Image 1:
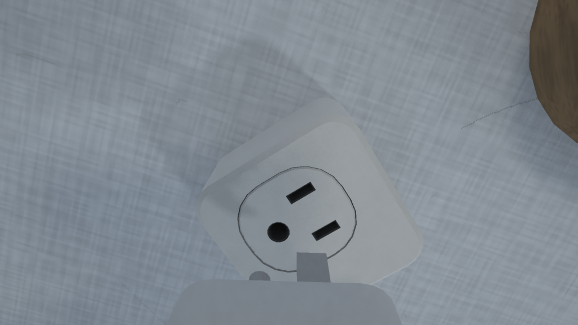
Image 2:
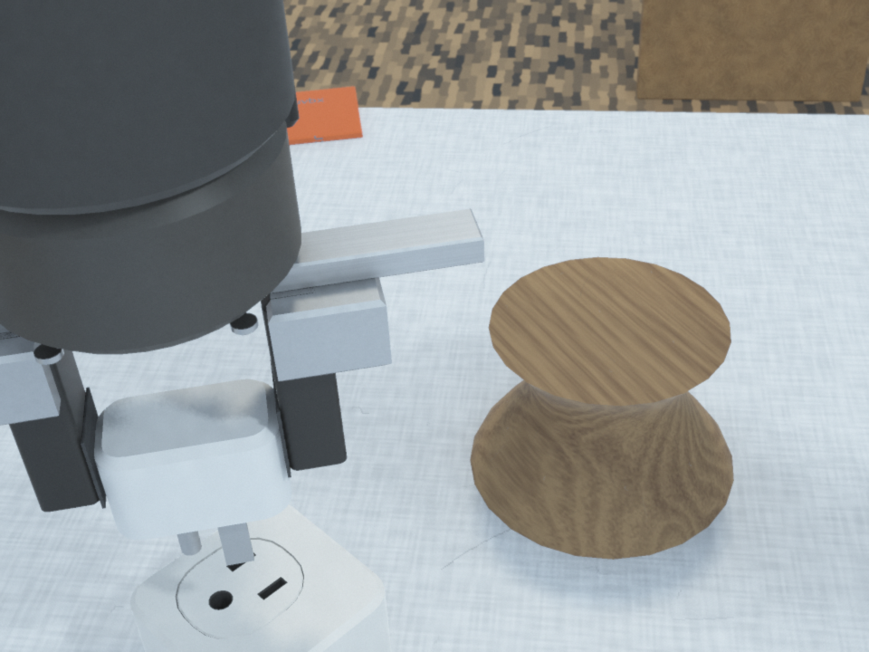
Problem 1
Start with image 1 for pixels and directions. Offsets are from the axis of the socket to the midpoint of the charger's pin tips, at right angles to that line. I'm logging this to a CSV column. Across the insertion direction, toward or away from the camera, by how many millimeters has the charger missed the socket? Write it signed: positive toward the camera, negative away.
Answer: -4.1
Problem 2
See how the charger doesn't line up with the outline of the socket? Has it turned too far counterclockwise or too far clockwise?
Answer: clockwise
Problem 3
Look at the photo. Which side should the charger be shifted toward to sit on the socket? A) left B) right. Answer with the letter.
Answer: B
